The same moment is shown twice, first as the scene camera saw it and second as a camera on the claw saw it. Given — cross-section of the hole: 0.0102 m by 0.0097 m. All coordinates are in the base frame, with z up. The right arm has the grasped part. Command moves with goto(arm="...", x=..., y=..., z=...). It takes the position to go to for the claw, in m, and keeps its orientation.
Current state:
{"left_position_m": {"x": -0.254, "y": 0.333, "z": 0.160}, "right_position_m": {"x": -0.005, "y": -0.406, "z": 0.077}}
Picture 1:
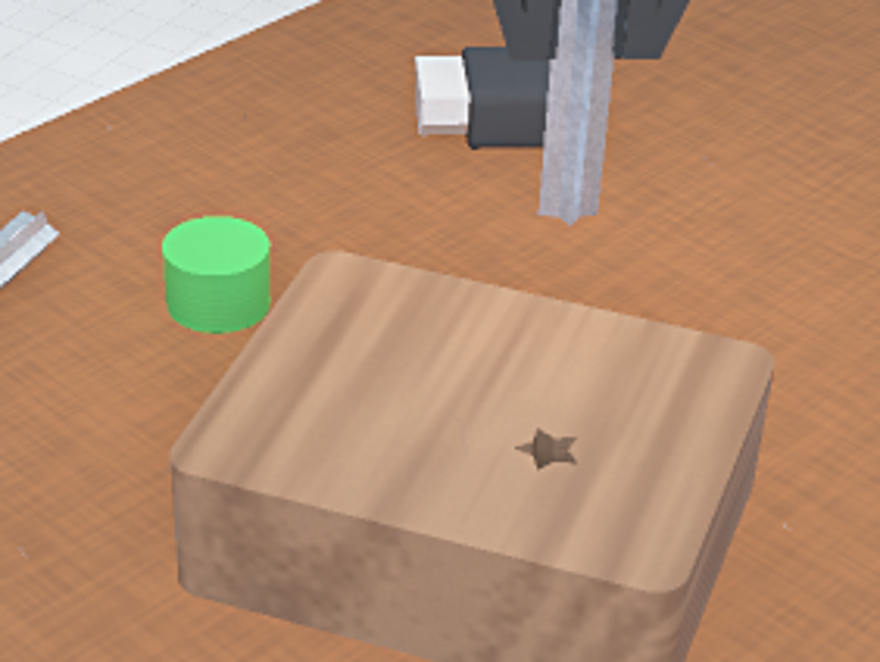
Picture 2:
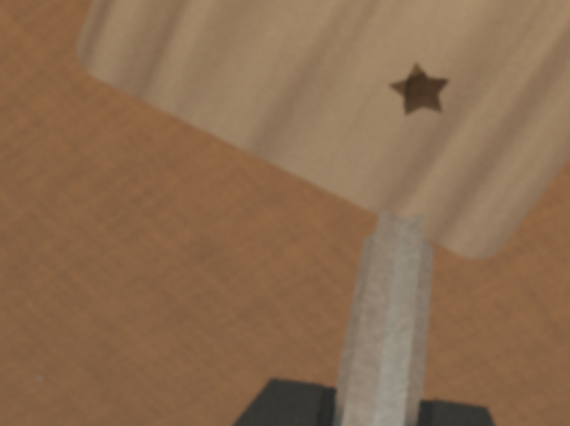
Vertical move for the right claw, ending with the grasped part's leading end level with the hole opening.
goto(arm="right", x=-0.005, y=-0.406, z=0.038)
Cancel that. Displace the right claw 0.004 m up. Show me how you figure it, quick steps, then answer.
Now at {"x": -0.005, "y": -0.406, "z": 0.077}
Move by {"x": 0.000, "y": 0.000, "z": 0.004}
x: -0.005 + 0.000 = -0.005
y: -0.406 + 0.000 = -0.406
z: 0.077 + 0.004 = 0.081
So: goto(arm="right", x=-0.005, y=-0.406, z=0.081)
